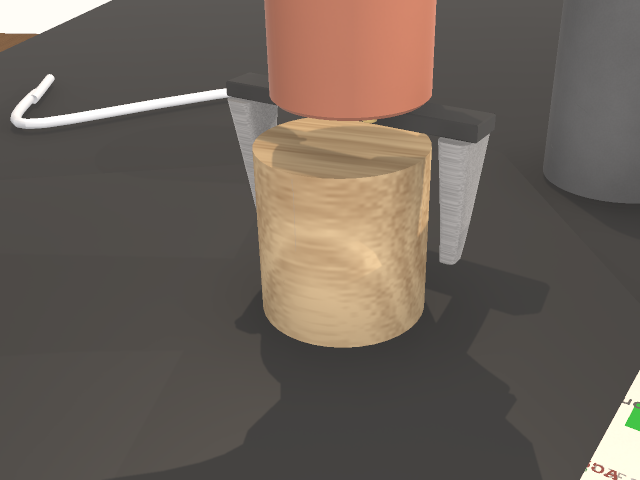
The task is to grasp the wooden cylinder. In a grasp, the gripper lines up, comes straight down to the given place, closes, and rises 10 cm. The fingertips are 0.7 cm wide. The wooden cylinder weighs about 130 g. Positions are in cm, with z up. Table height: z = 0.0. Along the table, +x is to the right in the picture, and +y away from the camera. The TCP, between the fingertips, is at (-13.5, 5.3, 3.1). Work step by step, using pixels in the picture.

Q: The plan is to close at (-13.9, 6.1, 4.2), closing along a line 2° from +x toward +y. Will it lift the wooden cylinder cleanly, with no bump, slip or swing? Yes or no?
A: Open fingertips: (240, 201) and (437, 194)
Their height above the table: 4.2 cm
Way in: clear.
The fingers overlap it by 2.5 cm from their tips.
Width at the pads: 6.3 cm
Once gripped, the pads press on it about 5° from head-on.
Weight: about 130 g
Center of mass: (342, 226), 0.7 cm horizontally from the middle of where it's gripped
The pads can hold that.
Answer: Yes
